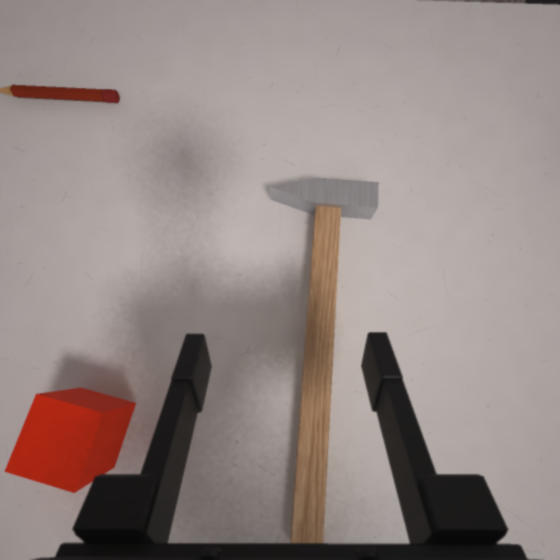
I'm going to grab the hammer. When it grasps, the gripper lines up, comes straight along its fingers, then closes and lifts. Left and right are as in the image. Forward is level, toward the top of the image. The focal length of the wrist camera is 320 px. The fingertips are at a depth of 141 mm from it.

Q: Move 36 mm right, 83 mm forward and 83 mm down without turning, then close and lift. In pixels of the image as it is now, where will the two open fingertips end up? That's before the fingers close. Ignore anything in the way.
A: [288, 239] and [379, 238]

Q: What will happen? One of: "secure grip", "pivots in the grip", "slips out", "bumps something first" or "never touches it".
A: secure grip

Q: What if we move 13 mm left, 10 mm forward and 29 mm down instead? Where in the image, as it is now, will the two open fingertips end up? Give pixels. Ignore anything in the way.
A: [198, 333] and [324, 332]

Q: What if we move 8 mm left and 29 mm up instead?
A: [166, 349] and [359, 347]

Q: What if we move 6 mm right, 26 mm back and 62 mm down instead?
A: [240, 396] and [352, 395]
